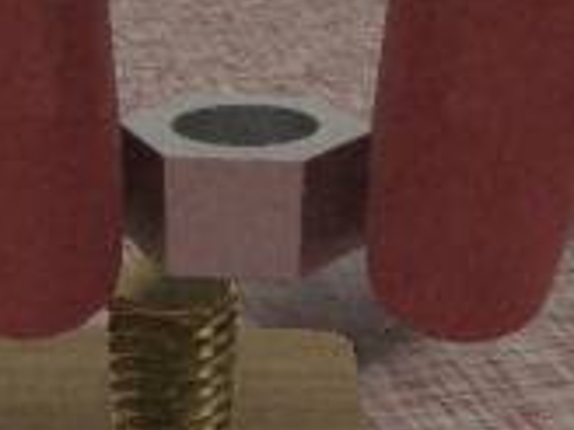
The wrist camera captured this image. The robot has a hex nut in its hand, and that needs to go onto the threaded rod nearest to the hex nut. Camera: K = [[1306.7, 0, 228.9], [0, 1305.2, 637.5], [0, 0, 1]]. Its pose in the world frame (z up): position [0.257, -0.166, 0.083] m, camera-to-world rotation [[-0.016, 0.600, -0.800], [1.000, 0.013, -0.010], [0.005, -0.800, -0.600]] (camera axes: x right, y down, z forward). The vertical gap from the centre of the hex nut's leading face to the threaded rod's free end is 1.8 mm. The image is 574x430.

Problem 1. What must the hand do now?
Move the hex nut 5.5 mm to the left and 3.2 mm nearer to the camera. Then slide it straight on.
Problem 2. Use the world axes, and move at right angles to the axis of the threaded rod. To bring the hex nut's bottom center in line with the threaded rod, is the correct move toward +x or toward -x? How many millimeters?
3.4 mm +x
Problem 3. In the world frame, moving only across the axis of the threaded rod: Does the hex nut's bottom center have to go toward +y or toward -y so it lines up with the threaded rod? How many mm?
5.4 mm -y
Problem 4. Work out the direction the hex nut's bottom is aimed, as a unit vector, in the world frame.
[0.00, 0.00, -1.00]
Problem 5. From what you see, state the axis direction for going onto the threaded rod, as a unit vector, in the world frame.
[0.00, 0.00, -1.00]
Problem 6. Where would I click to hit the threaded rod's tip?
[170, 281]
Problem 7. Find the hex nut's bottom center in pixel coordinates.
[244, 241]
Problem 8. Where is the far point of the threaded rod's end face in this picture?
[171, 257]
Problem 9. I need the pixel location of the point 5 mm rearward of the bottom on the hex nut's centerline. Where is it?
[244, 174]
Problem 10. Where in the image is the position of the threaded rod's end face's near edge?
[169, 307]
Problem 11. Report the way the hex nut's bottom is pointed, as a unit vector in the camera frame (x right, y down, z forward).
[0.00, 0.80, 0.60]
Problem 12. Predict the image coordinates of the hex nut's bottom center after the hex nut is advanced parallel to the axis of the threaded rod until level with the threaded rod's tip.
[243, 265]
